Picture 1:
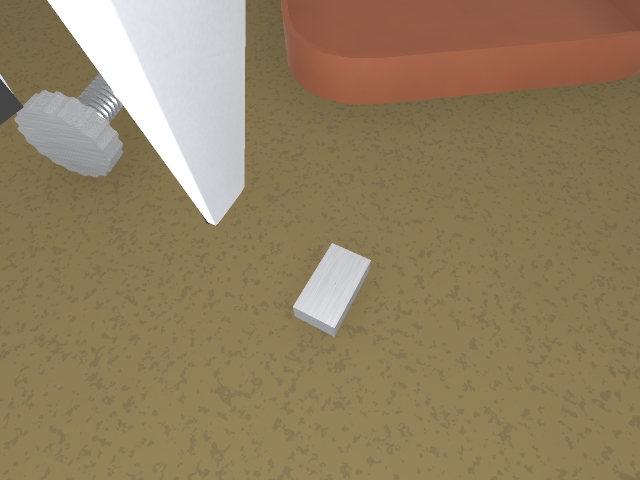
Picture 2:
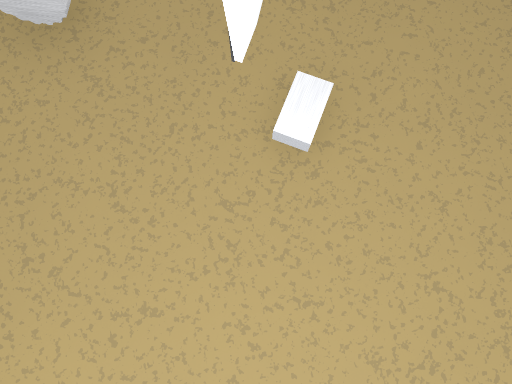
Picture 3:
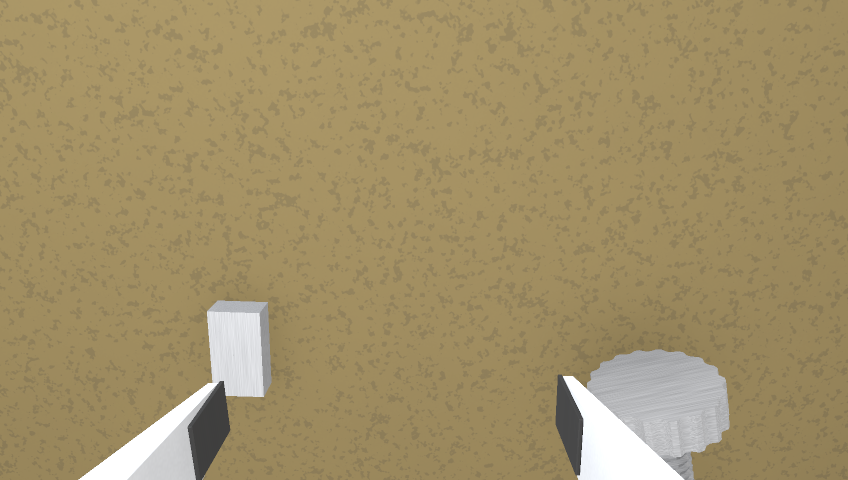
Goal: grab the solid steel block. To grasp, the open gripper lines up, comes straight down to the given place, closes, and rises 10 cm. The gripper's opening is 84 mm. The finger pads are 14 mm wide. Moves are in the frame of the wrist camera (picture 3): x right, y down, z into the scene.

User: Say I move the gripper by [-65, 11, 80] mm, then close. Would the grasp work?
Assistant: Yes

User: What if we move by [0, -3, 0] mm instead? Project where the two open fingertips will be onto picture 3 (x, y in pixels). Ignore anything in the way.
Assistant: [227, 392] and [556, 385]

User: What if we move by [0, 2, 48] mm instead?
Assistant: [278, 368] and [521, 363]

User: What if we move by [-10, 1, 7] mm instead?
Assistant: [198, 400] and [511, 394]

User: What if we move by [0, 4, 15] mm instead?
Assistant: [247, 404] and [542, 398]
